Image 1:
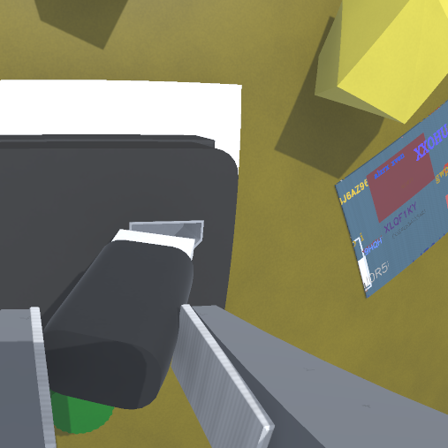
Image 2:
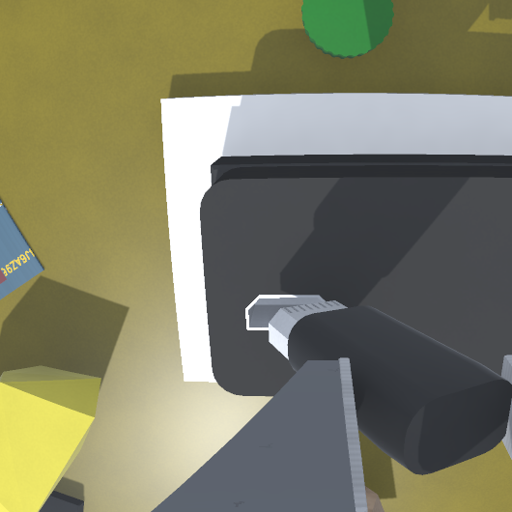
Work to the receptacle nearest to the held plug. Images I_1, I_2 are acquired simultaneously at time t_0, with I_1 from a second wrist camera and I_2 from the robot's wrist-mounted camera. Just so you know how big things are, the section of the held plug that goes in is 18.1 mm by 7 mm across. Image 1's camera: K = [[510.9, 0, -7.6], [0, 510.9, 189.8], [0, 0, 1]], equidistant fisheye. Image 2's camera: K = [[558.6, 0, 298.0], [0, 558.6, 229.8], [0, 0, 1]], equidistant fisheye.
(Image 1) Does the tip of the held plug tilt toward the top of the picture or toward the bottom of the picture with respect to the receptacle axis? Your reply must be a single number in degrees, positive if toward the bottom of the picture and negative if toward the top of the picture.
-5

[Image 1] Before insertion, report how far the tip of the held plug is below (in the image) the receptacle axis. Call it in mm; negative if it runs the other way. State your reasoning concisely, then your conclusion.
Tip at [156, 247], receptacle at [166, 237]
Gap along the axis ≈ 5.5 mm
Pushed straight in, it lands at [150, 241]
Its miss has a component of 3.1 px toward the bottom of the picture
Scale that way ≈ 3.9 px/mm
Offset = 3.1 / 3.9 = 0.8 mm
=> 0.8

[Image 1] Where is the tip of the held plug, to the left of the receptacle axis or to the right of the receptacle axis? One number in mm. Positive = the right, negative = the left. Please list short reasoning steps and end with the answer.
Tip at [156, 247], receptacle at [166, 237]
Gap along the axis ≈ 5.5 mm
Pushed straight in, it lands at [150, 241]
Its miss has a component of 16.2 px to the left
Scale that way ≈ 3.81 px/mm
Offset = 16.2 / 3.81 = 4.3 mm
=> -4.3

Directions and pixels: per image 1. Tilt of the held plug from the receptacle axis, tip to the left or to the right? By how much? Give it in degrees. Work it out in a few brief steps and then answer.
Tip at [156, 247]
50 mm back along its center line: [99, 363]
If it were straight, that would be at [243, 345]
The difference has a component of 132.6 px to the left
At about 6.27 px/mm, that's 132.6 / 6.27 = 21.1 mm
Its back end leans asin(21.1 / 50) = 25° that way, so its tip points to the right
=> Right, 25°
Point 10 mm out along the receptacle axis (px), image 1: [179, 249]
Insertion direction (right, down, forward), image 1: [0.03, -0.19, 0.98]
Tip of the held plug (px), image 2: [307, 319]
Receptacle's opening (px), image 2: [289, 312]
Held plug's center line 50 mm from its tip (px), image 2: [454, 421]
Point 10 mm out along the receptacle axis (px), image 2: [287, 331]
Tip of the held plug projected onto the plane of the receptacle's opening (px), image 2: [308, 309]
